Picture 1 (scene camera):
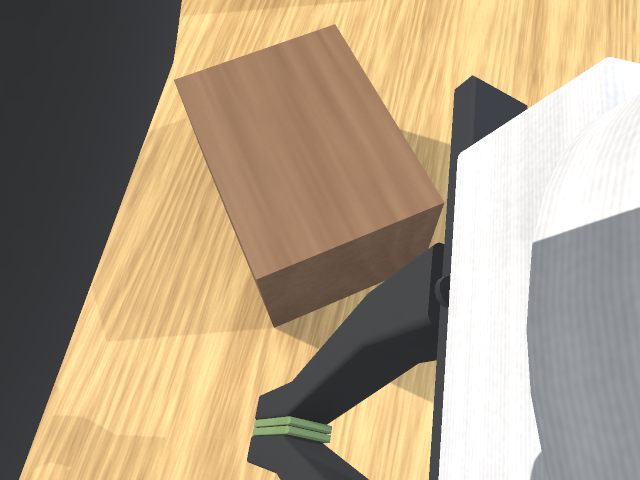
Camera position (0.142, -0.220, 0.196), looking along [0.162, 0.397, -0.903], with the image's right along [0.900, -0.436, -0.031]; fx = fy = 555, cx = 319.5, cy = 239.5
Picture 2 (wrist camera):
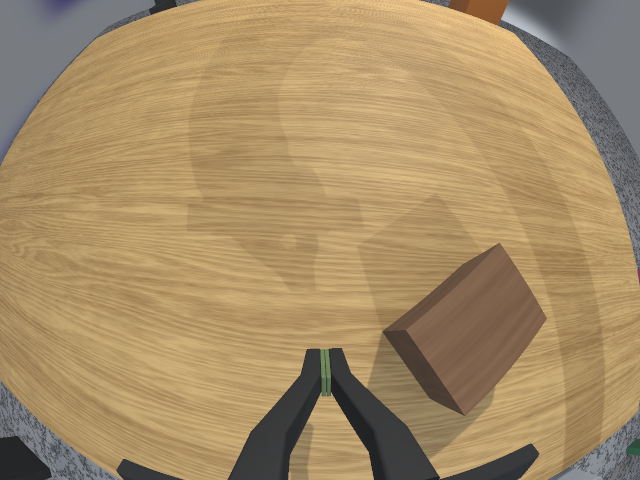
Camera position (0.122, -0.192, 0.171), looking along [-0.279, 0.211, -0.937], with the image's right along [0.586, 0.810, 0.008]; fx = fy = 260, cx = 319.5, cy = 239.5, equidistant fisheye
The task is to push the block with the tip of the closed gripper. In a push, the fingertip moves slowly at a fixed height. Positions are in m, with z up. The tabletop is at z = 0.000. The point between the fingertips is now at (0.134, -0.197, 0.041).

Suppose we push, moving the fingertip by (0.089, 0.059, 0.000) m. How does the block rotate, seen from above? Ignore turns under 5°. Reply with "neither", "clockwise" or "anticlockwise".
anticlockwise

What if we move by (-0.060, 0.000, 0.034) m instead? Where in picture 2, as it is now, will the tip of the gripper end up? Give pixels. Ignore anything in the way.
(239, 239)

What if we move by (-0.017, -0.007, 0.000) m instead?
(292, 339)

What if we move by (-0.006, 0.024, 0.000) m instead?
(356, 320)

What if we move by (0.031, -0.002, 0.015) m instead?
(363, 415)

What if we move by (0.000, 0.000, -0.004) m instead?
(324, 357)

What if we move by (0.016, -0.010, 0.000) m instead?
(326, 395)
